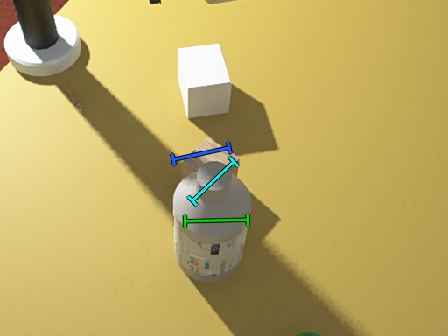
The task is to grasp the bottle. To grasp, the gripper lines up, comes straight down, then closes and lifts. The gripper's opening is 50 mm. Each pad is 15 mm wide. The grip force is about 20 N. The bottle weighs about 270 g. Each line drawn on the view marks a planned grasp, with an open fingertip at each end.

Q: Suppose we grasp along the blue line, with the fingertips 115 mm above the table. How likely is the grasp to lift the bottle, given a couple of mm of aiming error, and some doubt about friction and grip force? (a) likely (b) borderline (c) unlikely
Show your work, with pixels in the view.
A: Open fingertips: (173, 159) and (229, 147)
Way in: clear.
Between the pads: nothing. They close 16 mm short of it.
Answer: c
